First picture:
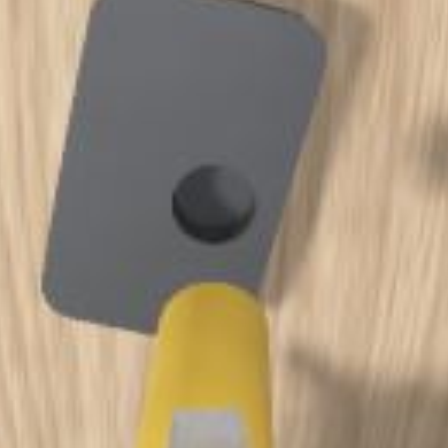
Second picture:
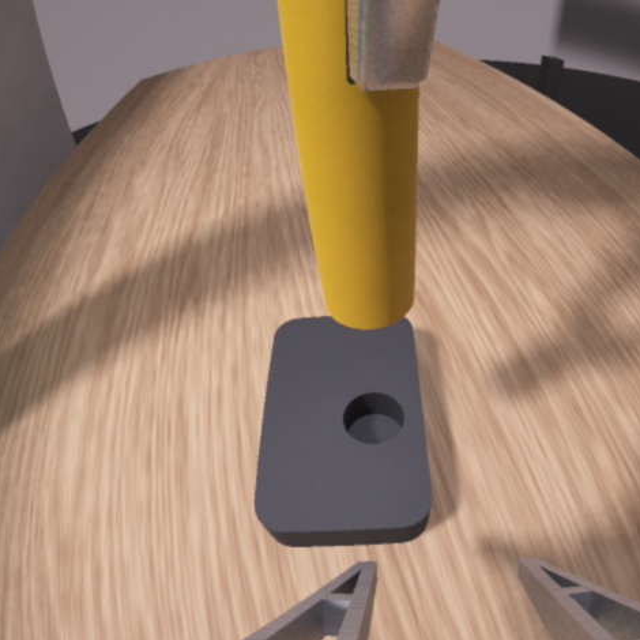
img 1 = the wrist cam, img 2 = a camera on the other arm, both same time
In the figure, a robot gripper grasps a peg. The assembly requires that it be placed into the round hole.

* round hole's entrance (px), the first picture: (214,205)
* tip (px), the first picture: (213,331)
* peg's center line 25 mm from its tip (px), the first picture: (208,400)
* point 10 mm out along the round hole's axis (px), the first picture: (214,217)
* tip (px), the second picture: (369,295)
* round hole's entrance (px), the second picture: (373,417)
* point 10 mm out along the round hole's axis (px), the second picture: (372,401)
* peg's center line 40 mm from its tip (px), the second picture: (357,140)
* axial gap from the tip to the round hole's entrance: 62.1 mm
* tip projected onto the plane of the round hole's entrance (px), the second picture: (378,431)
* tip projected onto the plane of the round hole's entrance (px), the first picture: (213,226)
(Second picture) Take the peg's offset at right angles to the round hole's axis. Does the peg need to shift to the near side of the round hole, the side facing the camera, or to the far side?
far
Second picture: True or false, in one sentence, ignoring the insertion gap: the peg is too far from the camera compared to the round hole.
False, it is not too far from the camera.
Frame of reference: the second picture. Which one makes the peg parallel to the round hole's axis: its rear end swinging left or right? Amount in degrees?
right, 1.2°
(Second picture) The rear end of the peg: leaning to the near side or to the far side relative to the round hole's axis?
near side
